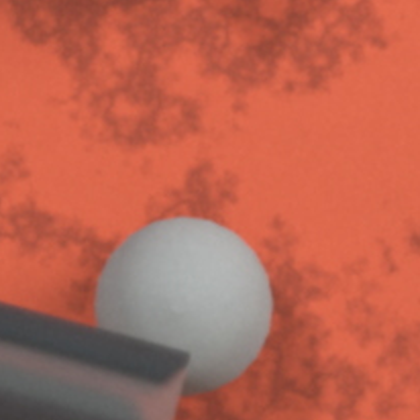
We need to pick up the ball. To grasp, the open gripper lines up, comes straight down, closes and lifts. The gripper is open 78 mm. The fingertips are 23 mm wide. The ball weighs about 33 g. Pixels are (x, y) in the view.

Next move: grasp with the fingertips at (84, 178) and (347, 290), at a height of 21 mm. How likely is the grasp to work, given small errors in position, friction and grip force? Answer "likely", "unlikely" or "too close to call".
too close to call
